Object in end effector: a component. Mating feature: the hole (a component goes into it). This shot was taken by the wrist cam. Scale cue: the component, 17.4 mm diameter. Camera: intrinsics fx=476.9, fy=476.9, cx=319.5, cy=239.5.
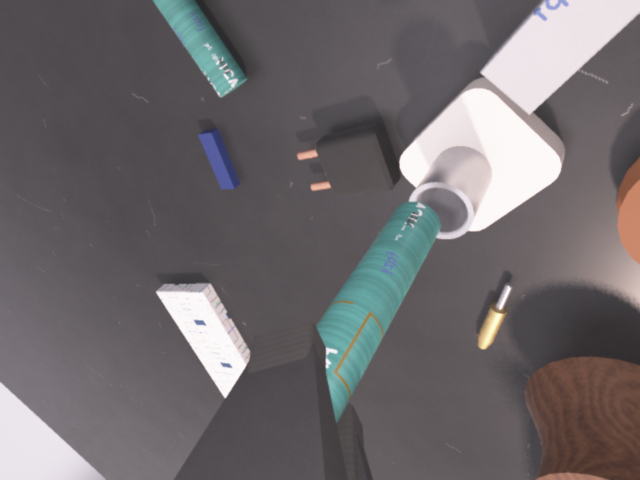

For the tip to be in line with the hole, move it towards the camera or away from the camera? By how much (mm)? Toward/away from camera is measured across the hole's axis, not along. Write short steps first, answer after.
Tip at [416, 222], hole at [440, 211]
Gap along the axis ≈ 19.8 mm
Pushed straight in, it lands at [432, 195]
Its miss has a component of 10.8 px towards the camera
Scale that way ≈ 2.13 px/mm
Offset = 10.8 / 2.13 = 5.1 mm
So: Away, 5.1 mm
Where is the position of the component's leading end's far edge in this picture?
[407, 238]
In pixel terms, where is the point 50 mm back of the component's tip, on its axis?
[360, 314]
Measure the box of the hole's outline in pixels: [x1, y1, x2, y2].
[415, 188, 466, 233]
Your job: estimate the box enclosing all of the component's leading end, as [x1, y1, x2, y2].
[393, 201, 440, 242]
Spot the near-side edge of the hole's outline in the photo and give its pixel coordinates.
[451, 192]
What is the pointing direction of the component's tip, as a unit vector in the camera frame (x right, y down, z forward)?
[0.46, -0.55, 0.69]
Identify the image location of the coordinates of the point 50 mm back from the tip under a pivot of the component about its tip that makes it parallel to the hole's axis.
[360, 314]
